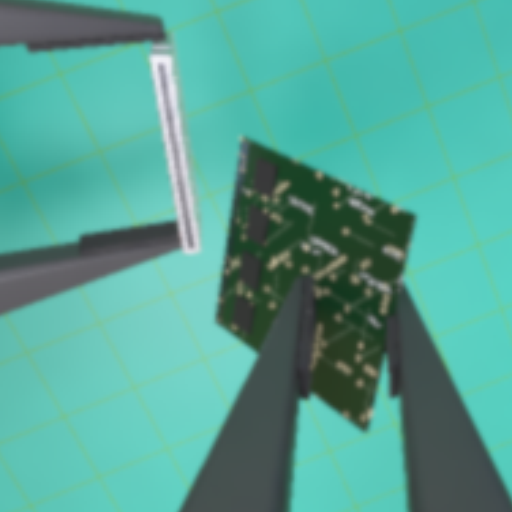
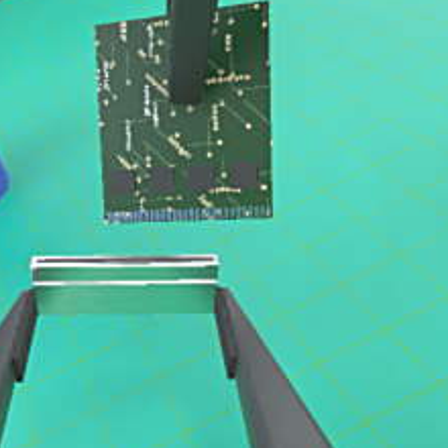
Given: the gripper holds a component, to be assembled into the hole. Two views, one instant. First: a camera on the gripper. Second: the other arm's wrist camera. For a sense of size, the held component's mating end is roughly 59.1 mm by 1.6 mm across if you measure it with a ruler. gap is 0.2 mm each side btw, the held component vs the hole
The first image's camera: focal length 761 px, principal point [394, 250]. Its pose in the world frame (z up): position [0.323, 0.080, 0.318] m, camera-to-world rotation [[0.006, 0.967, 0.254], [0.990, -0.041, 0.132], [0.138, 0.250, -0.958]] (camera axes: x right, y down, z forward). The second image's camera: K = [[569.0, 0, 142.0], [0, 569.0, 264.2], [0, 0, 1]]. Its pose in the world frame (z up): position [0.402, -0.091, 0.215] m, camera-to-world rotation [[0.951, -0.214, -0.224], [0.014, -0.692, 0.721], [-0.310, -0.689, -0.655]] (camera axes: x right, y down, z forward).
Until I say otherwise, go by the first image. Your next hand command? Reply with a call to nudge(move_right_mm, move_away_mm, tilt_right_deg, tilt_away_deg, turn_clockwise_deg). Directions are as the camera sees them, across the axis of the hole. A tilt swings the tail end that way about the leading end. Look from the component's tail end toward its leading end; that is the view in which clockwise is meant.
nudge(-14.6, -19.2, -32, 7, -18)

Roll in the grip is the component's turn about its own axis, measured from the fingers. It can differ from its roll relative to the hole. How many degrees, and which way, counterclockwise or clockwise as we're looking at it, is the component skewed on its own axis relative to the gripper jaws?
16.4 degrees clockwise
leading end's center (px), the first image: [229, 232]
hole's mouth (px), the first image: [177, 162]
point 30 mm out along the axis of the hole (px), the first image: [174, 213]
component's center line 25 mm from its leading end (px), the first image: [280, 263]
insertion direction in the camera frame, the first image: [-0.21, -0.53, 0.82]
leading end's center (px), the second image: [185, 220]
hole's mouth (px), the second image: [124, 260]
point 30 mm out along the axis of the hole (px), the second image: [122, 182]
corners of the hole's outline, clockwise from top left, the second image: [38, 259], [211, 257], [212, 260], [37, 263]
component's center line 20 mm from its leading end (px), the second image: [183, 162]
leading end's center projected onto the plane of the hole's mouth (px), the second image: [184, 237]
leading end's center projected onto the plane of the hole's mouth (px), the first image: [228, 220]
